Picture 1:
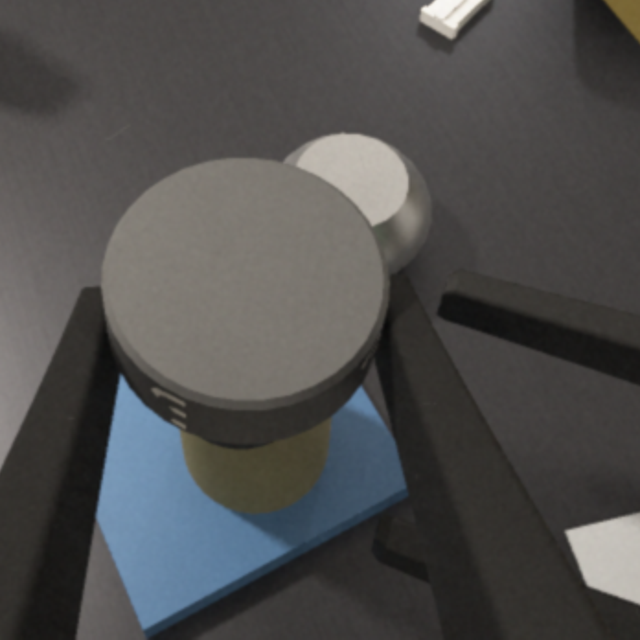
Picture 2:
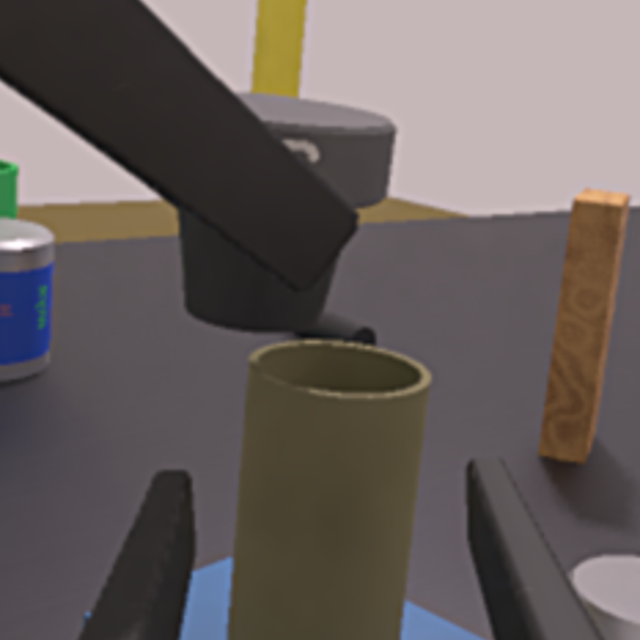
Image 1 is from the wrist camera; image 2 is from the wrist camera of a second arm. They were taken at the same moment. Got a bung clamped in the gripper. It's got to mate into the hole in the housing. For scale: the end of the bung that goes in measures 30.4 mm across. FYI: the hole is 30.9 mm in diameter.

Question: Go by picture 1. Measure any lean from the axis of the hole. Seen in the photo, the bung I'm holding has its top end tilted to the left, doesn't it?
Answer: No

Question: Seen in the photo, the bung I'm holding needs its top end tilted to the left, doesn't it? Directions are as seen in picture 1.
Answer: Yes

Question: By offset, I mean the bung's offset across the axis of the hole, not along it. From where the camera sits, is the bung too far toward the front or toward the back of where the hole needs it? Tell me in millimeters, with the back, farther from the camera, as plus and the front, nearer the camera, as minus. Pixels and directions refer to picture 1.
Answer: -17 mm

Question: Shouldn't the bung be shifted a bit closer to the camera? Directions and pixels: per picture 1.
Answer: No

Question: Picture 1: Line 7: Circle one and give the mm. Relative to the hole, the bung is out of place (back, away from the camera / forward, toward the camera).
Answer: Forward, toward the camera, 17 mm

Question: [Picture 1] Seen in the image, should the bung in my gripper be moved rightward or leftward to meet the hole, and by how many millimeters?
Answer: Rightward, 3 mm

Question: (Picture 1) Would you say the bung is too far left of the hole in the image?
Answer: Yes

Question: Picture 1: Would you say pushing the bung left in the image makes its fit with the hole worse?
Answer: Yes
